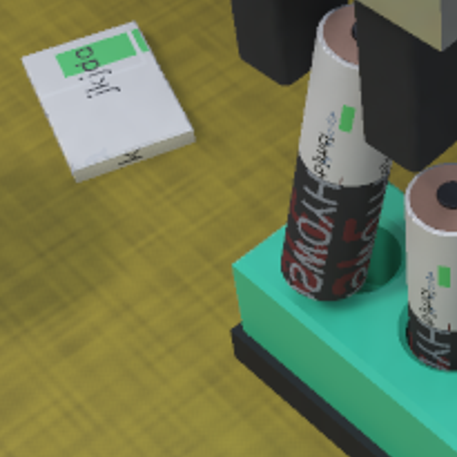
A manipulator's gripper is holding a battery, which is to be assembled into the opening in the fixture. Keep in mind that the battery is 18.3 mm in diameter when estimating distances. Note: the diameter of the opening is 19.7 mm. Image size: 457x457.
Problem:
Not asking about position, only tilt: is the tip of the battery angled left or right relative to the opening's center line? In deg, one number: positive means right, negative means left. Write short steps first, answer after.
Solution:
Tip at (323, 268)
50 mm back along its center line: (356, 96)
If it were straight, that would be at (306, 100)
The difference has a component of 50.4 px right
At about 5.41 px/mm, that's 50.4 / 5.41 = 9.3 mm
Its upper end leans asin(9.3 / 50) = 11° that way, so its tip points left
Answer: -11
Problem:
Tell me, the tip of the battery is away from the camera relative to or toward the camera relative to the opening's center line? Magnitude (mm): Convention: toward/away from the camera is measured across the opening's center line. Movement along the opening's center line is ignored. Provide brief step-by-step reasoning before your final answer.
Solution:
Tip at (323, 268), opening at (356, 251)
Gap along the axis ≈ 5.1 mm
Pushed straight in, it lands at (325, 283)
Its miss has a component of 28.7 px toward the camera
Scale that way ≈ 3.67 px/mm
Offset = 28.7 / 3.67 = 7.8 mm
Answer: toward, 7.8 mm
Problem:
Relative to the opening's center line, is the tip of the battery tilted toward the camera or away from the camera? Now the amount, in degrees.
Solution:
toward, 1°
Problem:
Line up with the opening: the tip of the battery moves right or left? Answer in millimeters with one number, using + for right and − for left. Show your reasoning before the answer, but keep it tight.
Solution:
Tip at (323, 268), opening at (356, 251)
Gap along the axis ≈ 5.1 mm
Pushed straight in, it lands at (325, 283)
Its miss has a component of 33.8 px left
Scale that way ≈ 4.68 px/mm
Offset = 33.8 / 4.68 = 7.2 mm
Answer: 7.2
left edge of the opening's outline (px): (311, 255)
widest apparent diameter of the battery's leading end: 87 px
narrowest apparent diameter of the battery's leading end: 66 px
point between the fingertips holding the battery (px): (358, 91)
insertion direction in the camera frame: [0.01, 0.64, 0.77]
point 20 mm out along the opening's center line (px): (352, 190)
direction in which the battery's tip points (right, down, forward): [-0.17, 0.66, 0.73]
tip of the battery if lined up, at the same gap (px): (355, 236)
